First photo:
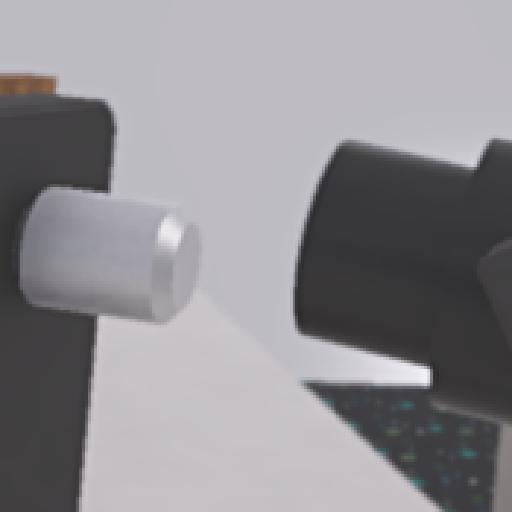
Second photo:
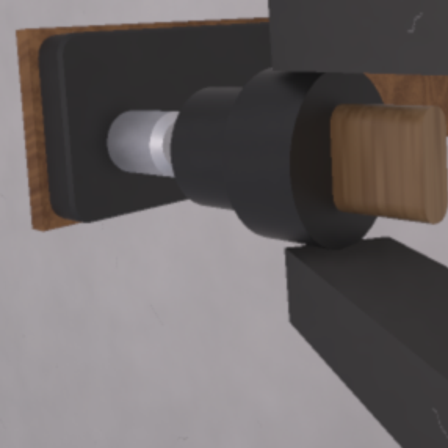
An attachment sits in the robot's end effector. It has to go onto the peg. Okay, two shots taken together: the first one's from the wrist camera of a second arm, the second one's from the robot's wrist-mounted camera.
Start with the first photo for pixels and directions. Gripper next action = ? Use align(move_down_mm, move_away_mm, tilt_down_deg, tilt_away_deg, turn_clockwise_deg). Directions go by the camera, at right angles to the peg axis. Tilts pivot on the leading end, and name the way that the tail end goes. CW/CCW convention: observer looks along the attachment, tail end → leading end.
align(5.9, -0.1, -6, 1, 0)
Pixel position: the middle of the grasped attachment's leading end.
(326, 237)
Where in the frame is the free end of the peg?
(186, 266)
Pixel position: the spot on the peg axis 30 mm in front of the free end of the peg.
(426, 301)
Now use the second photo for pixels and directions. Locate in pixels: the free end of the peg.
(181, 144)
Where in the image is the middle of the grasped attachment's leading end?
(211, 146)
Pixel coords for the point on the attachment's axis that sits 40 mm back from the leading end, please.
(382, 160)
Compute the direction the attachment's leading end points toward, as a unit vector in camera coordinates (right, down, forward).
[-0.71, 0.00, 0.71]
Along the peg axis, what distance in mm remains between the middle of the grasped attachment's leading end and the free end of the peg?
16.8 mm
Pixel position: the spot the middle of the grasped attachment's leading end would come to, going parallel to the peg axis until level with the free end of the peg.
(160, 143)
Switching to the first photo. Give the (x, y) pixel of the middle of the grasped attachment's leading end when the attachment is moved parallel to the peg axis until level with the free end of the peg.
(194, 219)
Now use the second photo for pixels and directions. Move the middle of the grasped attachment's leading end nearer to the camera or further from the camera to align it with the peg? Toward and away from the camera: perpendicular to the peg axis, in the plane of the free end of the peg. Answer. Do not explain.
further
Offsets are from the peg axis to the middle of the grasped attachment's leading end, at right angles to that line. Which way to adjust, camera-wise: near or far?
Far.
